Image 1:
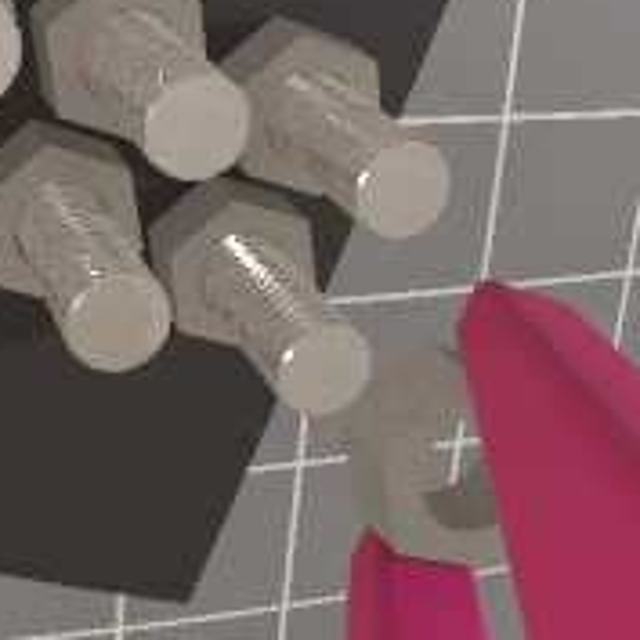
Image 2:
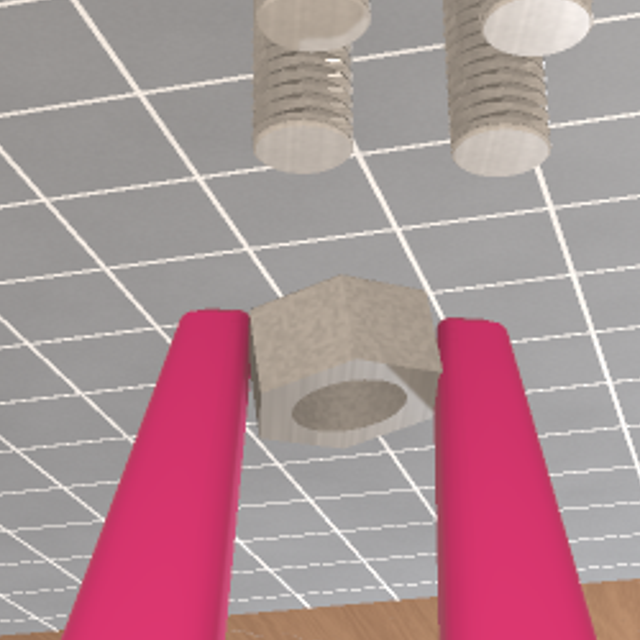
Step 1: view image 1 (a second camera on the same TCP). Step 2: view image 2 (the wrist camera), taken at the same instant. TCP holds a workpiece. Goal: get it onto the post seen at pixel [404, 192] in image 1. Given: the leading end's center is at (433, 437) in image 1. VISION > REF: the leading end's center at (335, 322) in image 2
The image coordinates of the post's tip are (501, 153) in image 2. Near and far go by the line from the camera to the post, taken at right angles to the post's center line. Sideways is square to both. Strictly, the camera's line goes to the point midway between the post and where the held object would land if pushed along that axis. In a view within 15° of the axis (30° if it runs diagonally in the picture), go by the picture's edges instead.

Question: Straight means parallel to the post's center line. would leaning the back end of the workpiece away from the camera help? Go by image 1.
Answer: yes

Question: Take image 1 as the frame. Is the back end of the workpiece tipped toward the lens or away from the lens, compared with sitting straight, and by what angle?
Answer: Toward the lens, 7°

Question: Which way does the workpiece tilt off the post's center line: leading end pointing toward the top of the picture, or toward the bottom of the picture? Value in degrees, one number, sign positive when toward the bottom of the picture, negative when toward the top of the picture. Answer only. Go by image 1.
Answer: +5

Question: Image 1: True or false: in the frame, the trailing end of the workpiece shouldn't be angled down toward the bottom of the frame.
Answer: False
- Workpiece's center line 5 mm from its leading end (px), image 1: (459, 458)
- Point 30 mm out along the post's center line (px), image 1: (575, 329)
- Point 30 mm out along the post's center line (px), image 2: (521, 449)
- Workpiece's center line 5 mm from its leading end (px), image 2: (343, 371)
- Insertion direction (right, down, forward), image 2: [-0.02, -0.88, 0.47]
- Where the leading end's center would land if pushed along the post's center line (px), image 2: (332, 160)
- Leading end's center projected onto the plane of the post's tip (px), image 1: (353, 350)
